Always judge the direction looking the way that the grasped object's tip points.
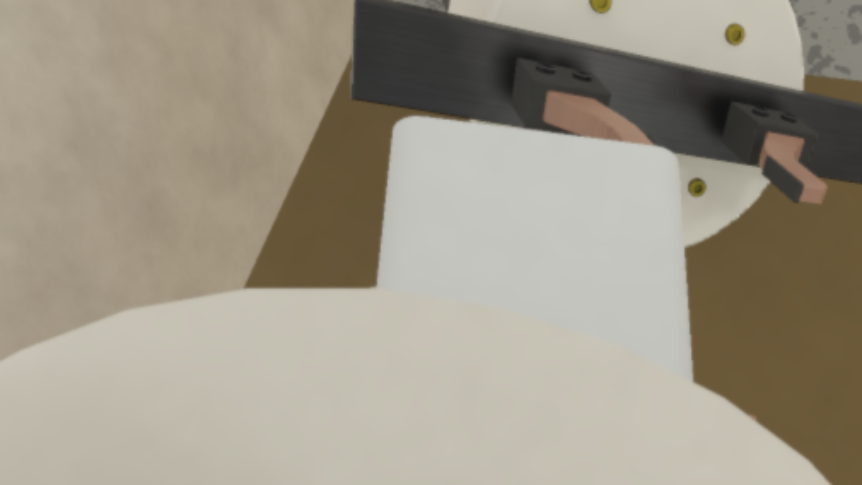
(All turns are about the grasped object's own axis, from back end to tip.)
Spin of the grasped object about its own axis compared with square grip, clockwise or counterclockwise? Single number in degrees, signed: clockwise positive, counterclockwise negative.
17

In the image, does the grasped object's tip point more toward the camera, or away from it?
Away

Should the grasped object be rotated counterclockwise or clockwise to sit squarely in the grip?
Counterclockwise
